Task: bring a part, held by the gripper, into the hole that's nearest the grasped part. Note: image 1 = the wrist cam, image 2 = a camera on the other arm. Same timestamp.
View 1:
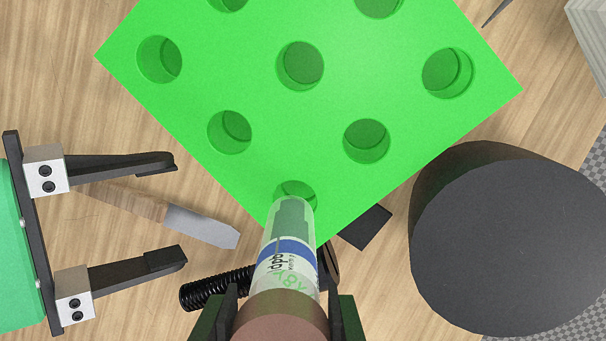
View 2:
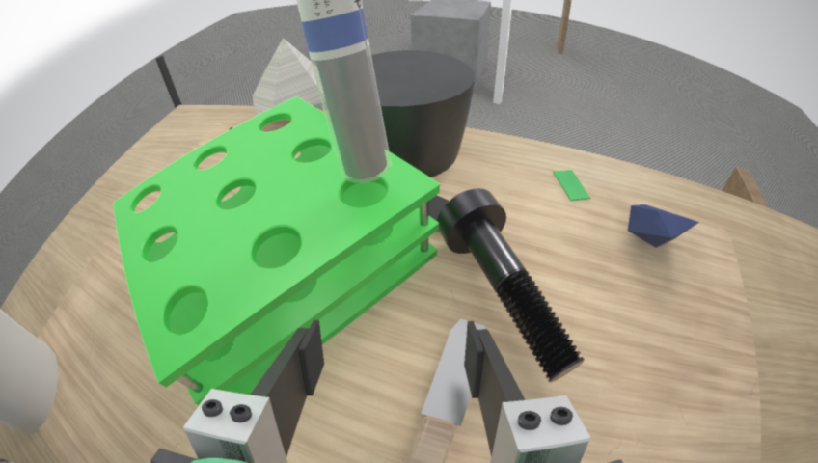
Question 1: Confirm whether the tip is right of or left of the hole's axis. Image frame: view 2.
Right

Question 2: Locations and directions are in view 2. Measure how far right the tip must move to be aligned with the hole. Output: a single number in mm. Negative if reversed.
-3.0

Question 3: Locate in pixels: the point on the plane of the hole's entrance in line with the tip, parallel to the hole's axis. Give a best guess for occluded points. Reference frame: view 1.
[294, 206]

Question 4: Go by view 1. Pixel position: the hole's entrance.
[294, 201]

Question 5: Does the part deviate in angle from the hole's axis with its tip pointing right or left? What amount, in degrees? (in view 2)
Right, 4°

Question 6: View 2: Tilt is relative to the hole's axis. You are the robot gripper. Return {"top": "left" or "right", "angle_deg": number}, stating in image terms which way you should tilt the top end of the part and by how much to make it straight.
{"top": "right", "angle_deg": 4}

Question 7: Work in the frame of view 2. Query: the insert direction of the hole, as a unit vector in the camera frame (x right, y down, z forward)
[0.04, 0.66, 0.75]

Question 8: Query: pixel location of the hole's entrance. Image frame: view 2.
[363, 189]

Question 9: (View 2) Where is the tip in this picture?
[366, 169]

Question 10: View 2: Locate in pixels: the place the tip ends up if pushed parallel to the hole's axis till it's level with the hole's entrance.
[369, 189]

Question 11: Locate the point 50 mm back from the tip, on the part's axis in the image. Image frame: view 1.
[287, 258]

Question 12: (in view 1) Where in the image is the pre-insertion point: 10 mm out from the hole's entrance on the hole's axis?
[291, 209]

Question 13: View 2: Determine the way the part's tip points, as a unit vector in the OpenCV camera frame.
[0.13, 0.73, 0.67]

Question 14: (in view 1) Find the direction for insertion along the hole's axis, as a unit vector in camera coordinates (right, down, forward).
[0.11, -0.31, 0.94]

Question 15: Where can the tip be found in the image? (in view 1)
[290, 216]

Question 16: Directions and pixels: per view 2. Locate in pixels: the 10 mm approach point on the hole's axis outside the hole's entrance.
[360, 173]

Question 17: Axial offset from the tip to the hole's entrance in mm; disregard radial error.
11.9 mm

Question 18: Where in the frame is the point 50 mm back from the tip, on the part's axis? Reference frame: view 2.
[342, 63]

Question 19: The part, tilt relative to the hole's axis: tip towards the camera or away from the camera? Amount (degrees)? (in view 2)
Towards, 7°

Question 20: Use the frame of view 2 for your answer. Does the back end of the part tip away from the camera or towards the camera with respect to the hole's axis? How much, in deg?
Away, 7°
